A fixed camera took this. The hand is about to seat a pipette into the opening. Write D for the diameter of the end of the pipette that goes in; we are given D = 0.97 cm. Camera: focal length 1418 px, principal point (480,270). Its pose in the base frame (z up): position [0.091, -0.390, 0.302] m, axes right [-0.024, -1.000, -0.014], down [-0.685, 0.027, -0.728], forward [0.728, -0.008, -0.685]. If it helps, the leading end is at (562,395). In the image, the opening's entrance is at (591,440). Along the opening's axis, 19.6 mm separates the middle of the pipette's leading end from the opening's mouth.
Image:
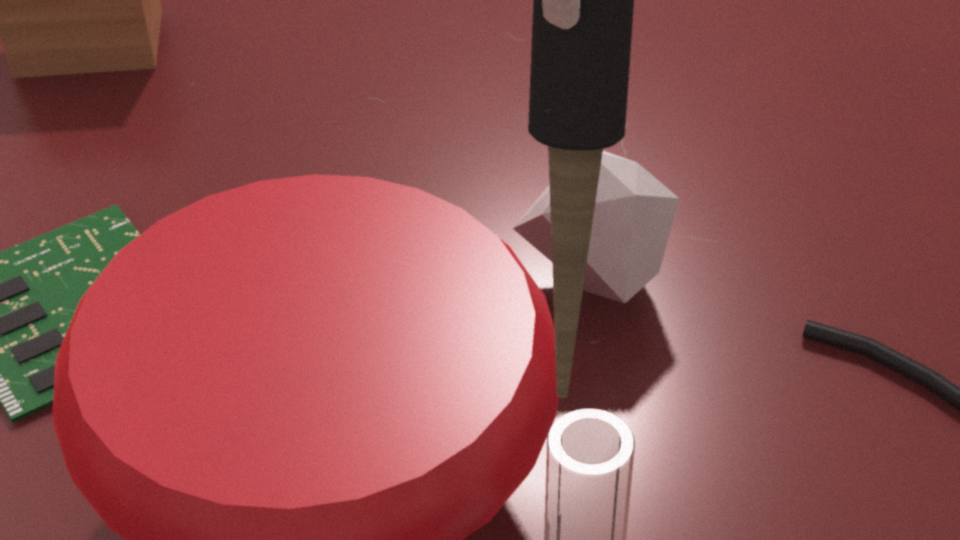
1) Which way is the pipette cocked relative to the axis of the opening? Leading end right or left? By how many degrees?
0°
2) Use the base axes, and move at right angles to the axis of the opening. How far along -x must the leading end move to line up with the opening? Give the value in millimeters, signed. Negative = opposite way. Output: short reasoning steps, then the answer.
Move right ≈ 5.9 mm, along [-0.11, -0.99, 0.00]
Move to the far side ≈ 6.0 mm, along [0.99, -0.11, 0.00]
x: 5.9 × -0.11 + 6.0 × 0.99 = 5.3 mm
Answer: -5.3
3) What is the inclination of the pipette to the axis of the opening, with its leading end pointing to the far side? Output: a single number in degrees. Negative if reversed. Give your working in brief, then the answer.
Leading end at (562,395)
50 mm back along its center line: (576,134)
If it were straight, that would be at (570,186)
The difference has a component of 66.5 px to the far side
At about 3.82 px/mm, that's 66.5 / 3.82 = 17.4 mm
Its top leans asin(17.4 / 50) = 20° that way, so its leading end points to the near side
Answer: -20
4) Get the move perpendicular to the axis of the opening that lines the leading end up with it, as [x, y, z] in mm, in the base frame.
[5.3, -6.5, 0.0]
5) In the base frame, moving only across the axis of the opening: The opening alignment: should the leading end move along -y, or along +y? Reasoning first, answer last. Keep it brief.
Move right ≈ 5.9 mm, along [-0.11, -0.99, 0.00]
Move to the far side ≈ 6.0 mm, along [0.99, -0.11, 0.00]
y: 5.9 × -0.99 + 6.0 × -0.11 = -6.5 mm
Answer: -y
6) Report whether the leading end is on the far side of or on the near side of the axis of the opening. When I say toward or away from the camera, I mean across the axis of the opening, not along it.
Near side
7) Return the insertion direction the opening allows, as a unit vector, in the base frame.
[0.00, 0.00, -1.00]
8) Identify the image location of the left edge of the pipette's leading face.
(556,395)
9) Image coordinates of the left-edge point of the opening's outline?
(560,439)
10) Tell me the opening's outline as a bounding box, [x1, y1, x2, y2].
[560, 417, 621, 465]
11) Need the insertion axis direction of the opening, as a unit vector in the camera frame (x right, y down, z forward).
[0.01, 0.73, 0.69]
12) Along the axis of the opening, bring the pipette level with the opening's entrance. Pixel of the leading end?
(559,463)
